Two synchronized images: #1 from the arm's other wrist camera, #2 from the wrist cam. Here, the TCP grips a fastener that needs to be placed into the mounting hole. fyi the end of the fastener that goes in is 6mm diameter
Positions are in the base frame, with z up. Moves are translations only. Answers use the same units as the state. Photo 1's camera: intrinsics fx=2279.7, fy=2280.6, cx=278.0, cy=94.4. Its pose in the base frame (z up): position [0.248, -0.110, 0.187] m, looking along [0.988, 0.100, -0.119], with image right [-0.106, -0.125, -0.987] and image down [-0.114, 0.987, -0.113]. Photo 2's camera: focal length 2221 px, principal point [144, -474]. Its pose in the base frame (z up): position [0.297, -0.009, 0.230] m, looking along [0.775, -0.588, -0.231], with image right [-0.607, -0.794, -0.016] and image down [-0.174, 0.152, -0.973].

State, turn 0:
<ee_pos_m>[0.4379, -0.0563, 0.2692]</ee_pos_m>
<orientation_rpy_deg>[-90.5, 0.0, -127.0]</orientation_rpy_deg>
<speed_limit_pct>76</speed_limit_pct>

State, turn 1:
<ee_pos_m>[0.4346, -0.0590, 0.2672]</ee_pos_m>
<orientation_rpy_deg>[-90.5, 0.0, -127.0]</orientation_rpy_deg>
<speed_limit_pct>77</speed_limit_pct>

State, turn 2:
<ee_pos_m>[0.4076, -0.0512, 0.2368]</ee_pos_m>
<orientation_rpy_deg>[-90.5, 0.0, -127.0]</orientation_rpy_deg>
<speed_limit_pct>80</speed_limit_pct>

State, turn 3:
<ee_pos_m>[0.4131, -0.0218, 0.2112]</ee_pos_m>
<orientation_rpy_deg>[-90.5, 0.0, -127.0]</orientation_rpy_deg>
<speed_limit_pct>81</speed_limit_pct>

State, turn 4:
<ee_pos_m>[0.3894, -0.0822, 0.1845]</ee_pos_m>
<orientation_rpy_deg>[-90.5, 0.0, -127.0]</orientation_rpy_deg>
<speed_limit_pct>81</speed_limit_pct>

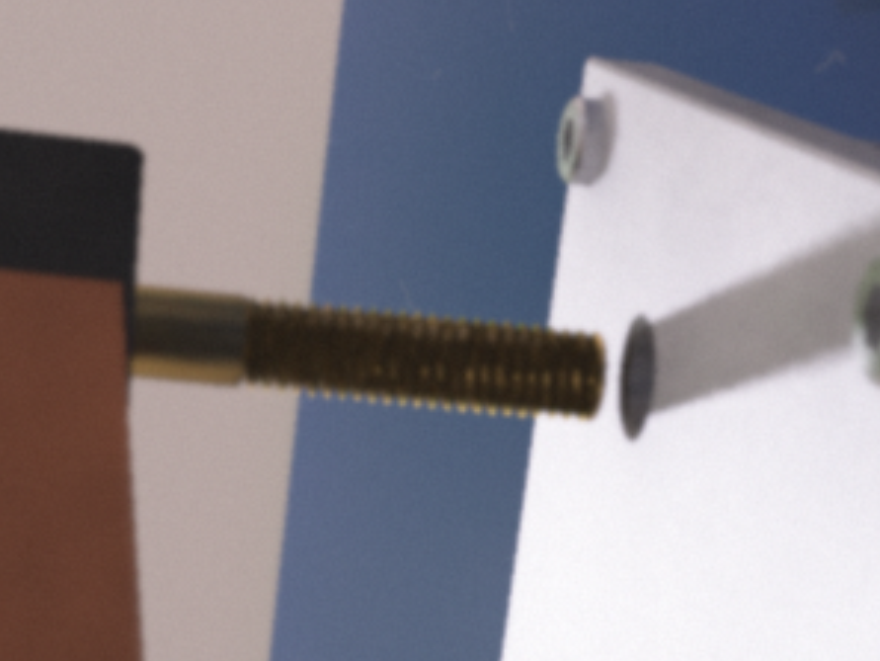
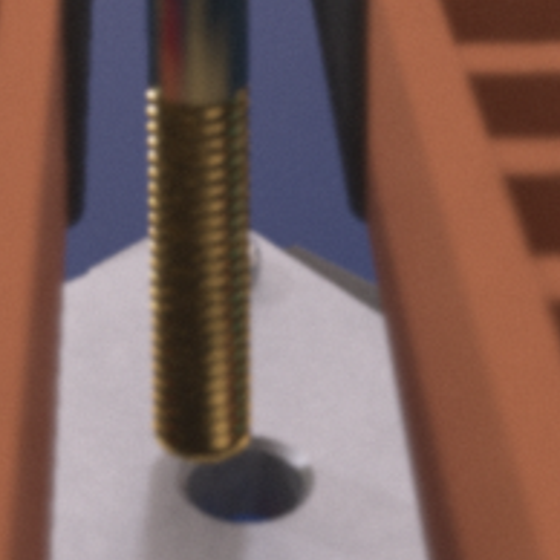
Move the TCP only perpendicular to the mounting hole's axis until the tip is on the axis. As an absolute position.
[0.3865, -0.0831, 0.1845]
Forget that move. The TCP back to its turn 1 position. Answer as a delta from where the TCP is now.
[0.0452, 0.0232, 0.0827]
